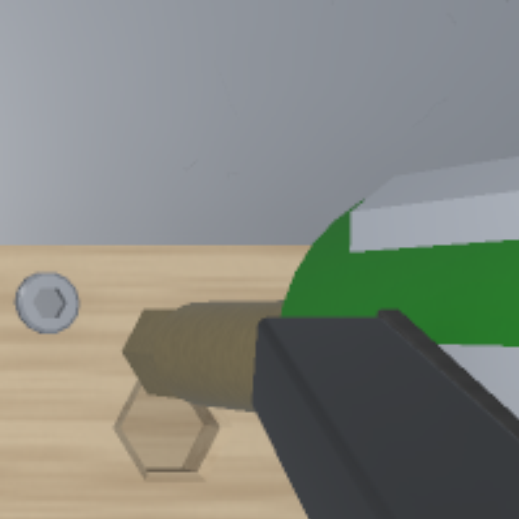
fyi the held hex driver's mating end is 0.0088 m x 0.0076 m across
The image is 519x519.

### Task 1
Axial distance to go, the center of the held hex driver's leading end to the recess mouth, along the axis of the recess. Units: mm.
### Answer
9 mm
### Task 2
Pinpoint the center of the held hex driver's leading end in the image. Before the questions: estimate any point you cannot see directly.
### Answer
(168, 351)
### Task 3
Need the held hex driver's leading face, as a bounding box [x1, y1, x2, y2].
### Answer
[128, 315, 207, 388]
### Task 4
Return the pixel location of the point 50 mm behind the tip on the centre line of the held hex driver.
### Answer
(400, 365)
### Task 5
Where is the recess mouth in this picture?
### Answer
(173, 427)
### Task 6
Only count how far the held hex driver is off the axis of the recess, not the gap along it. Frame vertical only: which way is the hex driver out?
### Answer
Toward the top
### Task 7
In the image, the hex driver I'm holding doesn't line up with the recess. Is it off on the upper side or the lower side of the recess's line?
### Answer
upper
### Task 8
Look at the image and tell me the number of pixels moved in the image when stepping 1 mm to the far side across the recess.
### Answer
10.6
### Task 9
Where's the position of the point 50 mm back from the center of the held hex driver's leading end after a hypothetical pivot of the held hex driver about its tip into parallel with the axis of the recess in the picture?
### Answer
(397, 366)
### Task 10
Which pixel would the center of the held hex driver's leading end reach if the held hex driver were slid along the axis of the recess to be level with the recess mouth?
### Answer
(138, 349)
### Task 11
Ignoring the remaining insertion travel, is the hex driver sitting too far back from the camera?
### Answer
No.
